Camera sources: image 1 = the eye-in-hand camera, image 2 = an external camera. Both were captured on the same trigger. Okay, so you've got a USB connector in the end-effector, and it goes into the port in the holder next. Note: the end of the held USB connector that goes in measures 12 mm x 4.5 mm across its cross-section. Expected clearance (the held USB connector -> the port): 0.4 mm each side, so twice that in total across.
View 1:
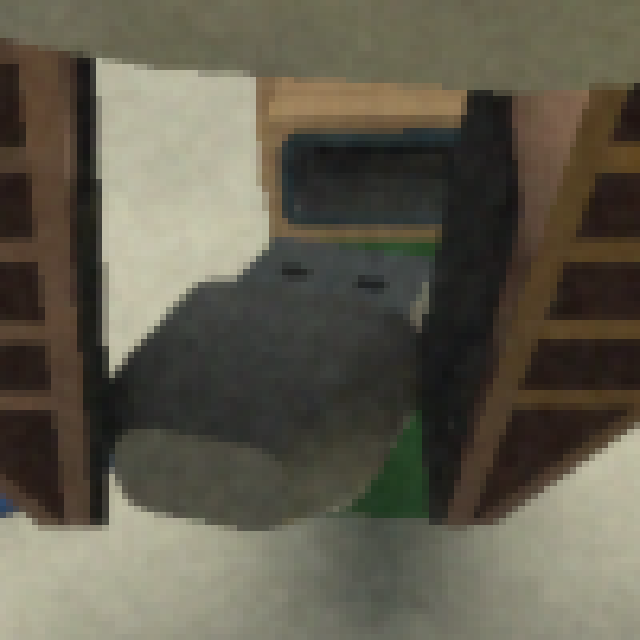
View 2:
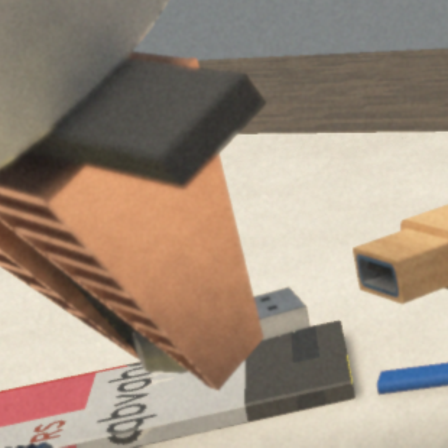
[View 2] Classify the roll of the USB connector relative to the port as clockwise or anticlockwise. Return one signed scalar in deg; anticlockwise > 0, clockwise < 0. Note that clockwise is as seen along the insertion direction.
-3
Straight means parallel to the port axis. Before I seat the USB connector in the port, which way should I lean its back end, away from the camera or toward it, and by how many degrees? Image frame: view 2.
Toward the camera, by 13 degrees.
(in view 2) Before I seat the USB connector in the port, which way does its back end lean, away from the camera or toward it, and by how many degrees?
Away from the camera, by 13 degrees.
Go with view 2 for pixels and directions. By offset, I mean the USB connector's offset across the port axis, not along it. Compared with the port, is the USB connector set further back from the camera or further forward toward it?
Further back
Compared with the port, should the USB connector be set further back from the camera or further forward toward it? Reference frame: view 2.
Further forward
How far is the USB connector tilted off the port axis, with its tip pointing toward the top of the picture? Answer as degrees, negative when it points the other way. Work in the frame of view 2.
-5
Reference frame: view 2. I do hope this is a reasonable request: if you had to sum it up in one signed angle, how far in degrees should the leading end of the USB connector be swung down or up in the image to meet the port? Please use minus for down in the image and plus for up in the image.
+5°
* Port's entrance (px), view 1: (378, 179)
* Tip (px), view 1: (356, 278)
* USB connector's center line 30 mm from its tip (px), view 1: (201, 479)
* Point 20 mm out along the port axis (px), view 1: (362, 285)
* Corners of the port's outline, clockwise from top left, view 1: (292, 144), (466, 142), (463, 214), (293, 215)
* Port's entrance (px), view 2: (377, 275)
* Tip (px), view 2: (299, 306)
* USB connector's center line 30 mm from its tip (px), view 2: (140, 351)
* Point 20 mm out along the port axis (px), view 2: (288, 308)
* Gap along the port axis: 1.7 cm
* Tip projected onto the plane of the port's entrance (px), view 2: (376, 277)
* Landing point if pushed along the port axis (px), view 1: (370, 187)
